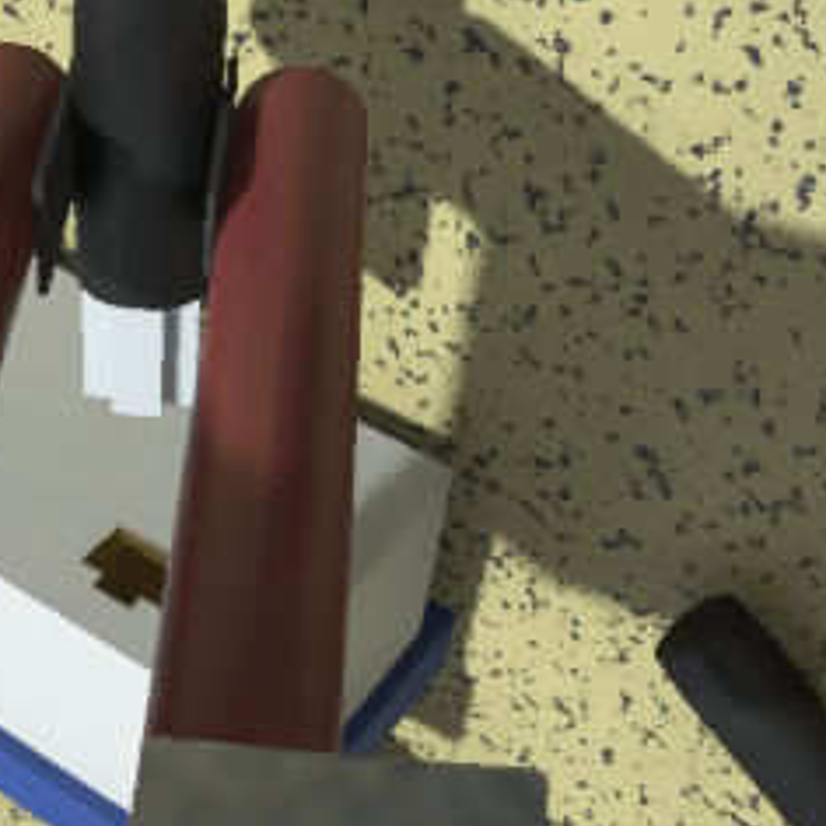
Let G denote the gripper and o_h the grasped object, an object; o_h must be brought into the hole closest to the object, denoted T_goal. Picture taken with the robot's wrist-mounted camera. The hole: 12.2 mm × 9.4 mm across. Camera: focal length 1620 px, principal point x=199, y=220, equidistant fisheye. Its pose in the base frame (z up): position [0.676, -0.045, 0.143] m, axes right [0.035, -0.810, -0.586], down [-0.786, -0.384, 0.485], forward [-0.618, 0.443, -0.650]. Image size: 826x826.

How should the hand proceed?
Roll the object 30 degrees clockwise, as seen from its tail end. Then slide it straight in.

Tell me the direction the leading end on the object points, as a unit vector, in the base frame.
[-1.00, 0.00, 0.00]

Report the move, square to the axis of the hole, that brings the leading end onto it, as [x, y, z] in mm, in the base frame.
[0.0, 0.0, 0.0]
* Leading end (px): x=143, y=380
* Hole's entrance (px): x=140, y=567
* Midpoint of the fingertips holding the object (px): x=155, y=105
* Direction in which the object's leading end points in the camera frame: [-0.03, 0.79, 0.62]
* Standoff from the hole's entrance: 31.1 mm
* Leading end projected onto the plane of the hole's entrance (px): x=140, y=567
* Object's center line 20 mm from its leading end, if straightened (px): x=145, y=233
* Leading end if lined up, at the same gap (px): x=143, y=380
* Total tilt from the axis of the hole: 0 degrees
